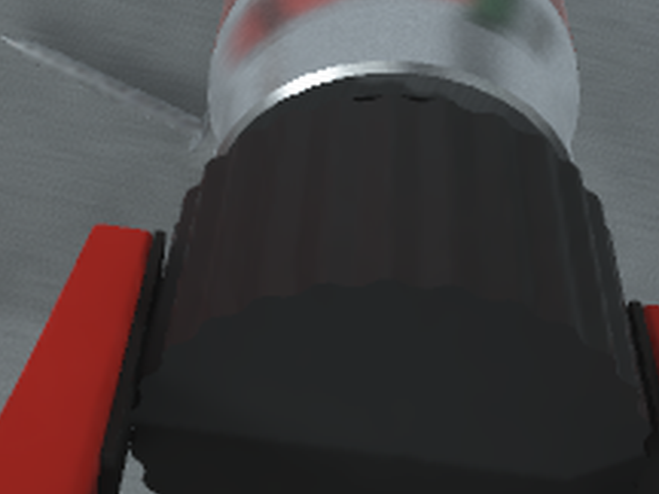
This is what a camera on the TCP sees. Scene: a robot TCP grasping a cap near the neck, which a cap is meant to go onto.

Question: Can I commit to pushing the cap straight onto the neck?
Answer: Yes. It's lined up and straight, so push it straight on.
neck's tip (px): (391,214)
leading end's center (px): (391,265)
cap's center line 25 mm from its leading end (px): (388,441)
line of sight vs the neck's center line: 44 degrees
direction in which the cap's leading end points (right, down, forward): [0.03, -0.60, 0.80]
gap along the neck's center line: 8.9 mm
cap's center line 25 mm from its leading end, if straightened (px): (389,441)
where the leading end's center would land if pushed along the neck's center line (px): (391,215)
